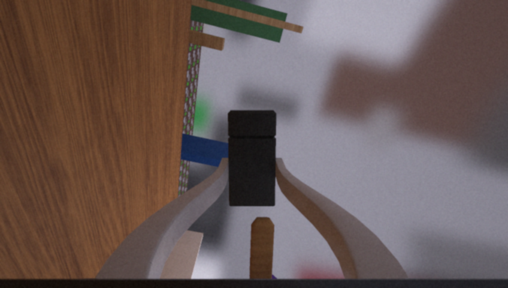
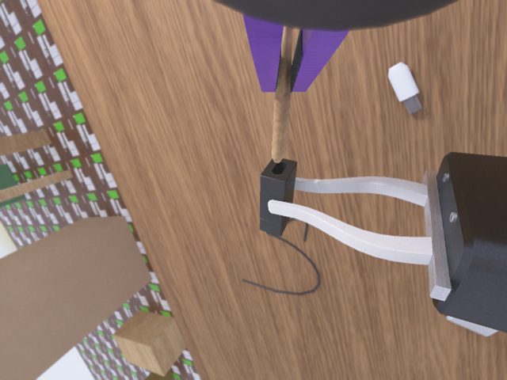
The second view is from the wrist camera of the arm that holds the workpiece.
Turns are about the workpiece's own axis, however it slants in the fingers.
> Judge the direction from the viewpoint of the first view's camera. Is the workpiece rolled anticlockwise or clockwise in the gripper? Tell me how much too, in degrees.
anticlockwise, 22 deg
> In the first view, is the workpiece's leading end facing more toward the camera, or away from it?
toward
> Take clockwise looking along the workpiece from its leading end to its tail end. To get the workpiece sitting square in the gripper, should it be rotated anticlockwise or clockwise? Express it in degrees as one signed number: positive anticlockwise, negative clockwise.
-22
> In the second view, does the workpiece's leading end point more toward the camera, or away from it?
away
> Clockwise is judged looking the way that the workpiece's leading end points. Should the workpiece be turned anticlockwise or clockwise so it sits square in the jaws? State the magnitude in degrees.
anticlockwise, 22 deg
